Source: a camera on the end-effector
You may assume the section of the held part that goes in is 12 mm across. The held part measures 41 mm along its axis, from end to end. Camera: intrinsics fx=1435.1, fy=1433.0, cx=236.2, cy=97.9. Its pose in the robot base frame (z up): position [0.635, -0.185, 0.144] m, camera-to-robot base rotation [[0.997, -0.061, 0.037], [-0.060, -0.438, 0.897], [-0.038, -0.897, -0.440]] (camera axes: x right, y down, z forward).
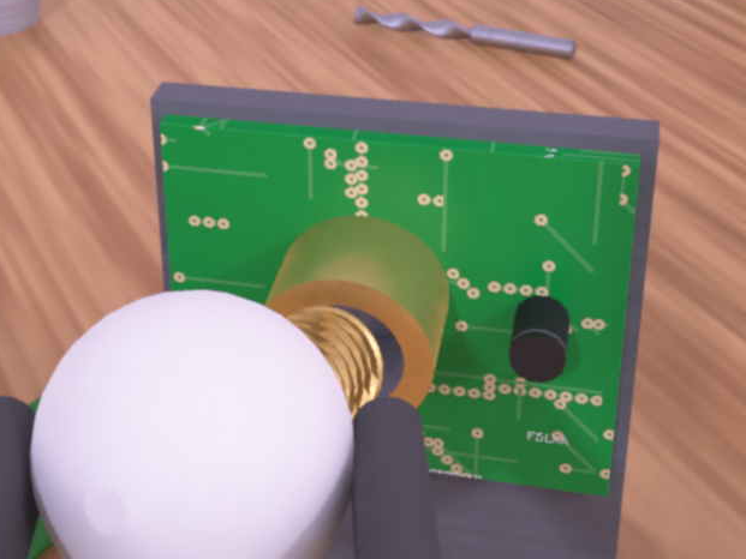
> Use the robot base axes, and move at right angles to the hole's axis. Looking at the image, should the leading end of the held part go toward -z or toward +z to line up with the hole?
-z
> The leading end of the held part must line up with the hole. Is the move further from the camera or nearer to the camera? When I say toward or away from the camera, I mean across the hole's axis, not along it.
further
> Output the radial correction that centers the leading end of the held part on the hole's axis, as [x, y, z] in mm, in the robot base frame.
[-0.1, 0.0, -4.2]
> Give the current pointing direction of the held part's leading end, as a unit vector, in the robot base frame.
[0.51, 0.81, -0.30]
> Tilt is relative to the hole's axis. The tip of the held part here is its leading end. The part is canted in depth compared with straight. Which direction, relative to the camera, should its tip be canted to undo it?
Toward the camera
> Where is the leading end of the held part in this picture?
(330, 362)
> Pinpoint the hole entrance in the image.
(342, 357)
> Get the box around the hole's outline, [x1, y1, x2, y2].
[282, 305, 403, 407]
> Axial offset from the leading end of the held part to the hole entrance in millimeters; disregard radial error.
6.6 mm
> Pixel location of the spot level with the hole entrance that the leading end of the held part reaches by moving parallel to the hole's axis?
(343, 324)
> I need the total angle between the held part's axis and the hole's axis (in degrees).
23
